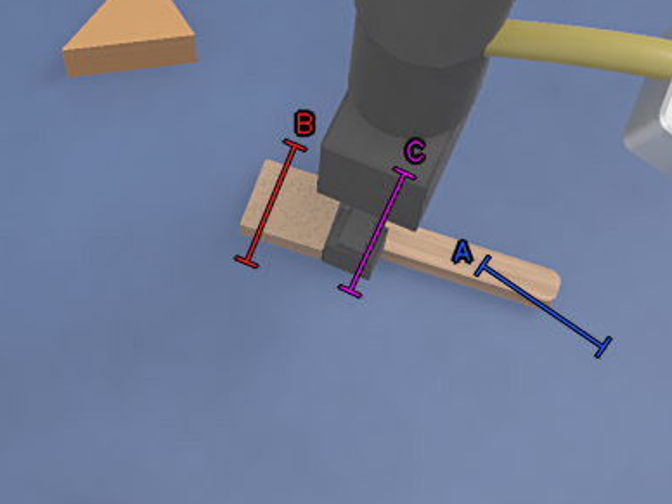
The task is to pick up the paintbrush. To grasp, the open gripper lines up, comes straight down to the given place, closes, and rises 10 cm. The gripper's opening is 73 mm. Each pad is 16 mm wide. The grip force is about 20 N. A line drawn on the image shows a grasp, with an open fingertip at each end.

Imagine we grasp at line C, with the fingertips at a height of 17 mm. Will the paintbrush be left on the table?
Yes.
